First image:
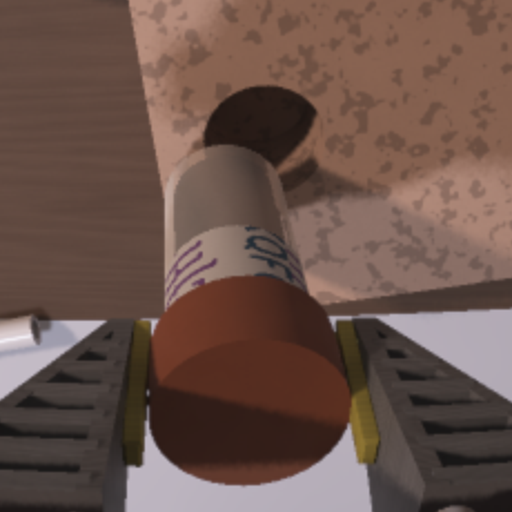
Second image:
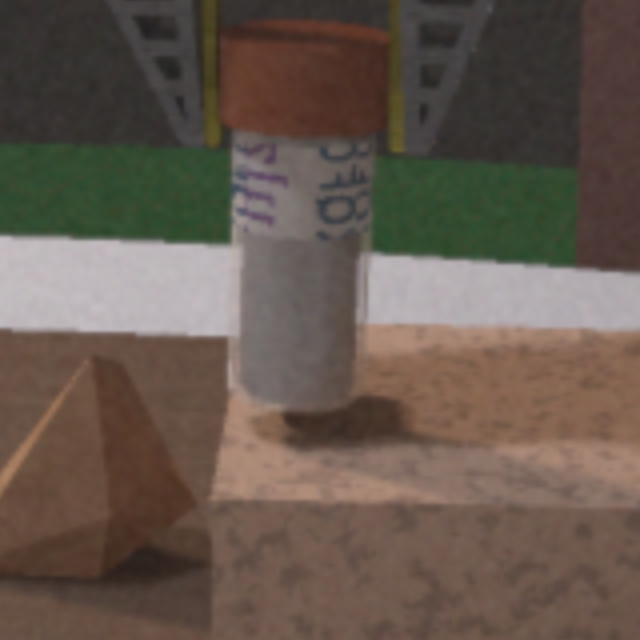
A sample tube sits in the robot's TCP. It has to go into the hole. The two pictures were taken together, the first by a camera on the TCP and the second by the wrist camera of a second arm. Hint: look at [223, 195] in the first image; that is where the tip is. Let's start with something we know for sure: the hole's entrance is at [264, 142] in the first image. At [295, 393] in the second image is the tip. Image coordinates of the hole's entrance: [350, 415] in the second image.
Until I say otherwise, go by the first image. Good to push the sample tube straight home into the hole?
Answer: No. Tilt the sample tube's rear end 2.0° left, pivoting on its tip. Shift the sample tube 8.5 mm right and 6.9 mm to the near side. Then push it straight in.
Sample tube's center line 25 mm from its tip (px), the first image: [233, 272]
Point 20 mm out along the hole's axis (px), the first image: [272, 194]
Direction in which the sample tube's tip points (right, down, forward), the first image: [-0.04, -0.47, 0.88]
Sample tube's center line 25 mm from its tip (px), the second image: [300, 242]
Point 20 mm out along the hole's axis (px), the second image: [351, 297]
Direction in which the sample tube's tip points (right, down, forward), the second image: [0.01, 0.86, 0.51]
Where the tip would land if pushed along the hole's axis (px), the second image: [296, 428]
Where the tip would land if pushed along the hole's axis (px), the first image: [222, 180]
